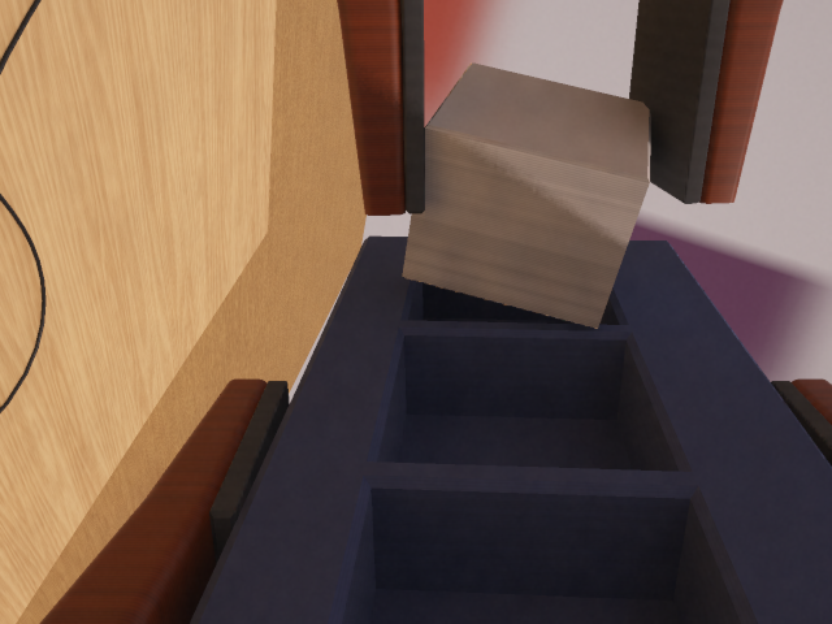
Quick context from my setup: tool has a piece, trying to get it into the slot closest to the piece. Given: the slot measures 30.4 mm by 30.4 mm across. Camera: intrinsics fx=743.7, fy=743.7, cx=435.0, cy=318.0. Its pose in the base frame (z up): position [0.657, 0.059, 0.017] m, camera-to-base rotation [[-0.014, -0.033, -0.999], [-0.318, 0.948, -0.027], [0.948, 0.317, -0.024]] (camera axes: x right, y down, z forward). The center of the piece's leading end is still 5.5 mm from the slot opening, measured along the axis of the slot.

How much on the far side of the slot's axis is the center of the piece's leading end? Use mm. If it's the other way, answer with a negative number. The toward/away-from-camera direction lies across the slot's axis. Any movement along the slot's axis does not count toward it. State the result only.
-3.4
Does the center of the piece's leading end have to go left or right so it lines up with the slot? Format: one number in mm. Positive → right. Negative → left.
-0.4
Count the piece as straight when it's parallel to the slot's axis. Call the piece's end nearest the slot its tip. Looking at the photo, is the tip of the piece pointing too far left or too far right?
It's pointing too far left.
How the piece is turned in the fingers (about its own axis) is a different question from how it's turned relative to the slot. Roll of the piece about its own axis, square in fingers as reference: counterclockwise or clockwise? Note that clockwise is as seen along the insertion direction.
Clockwise
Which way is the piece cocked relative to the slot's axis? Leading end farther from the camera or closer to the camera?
Farther
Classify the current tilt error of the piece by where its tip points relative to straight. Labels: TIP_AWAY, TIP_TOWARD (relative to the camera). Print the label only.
TIP_AWAY
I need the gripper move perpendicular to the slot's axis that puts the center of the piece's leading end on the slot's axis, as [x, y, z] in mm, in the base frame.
[-3.1, -1.4, -0.6]
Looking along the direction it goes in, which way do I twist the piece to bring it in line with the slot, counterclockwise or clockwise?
Twist it 10° counterclockwise.
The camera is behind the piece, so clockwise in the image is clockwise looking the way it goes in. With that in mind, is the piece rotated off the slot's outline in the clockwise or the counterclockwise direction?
It's rotated off in the clockwise direction.
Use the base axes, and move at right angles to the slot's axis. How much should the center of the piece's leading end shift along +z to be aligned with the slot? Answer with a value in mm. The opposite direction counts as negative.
-0.6
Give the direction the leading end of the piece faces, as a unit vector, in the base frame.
[-0.62, 0.78, 0.10]
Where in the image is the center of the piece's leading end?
[513, 255]
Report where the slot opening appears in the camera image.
[509, 281]
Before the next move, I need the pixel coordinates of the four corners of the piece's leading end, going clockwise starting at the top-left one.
[448, 196], [605, 236], [594, 328], [405, 278]
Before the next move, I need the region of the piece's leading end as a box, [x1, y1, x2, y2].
[405, 196, 605, 328]
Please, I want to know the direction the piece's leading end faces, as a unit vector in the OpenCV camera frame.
[-0.15, 0.79, 0.59]
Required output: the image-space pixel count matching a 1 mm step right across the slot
6.3
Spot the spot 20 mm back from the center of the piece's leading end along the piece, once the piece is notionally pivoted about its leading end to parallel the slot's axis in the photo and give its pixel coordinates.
[519, 122]
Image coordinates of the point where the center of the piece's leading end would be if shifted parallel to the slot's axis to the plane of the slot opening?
[512, 289]
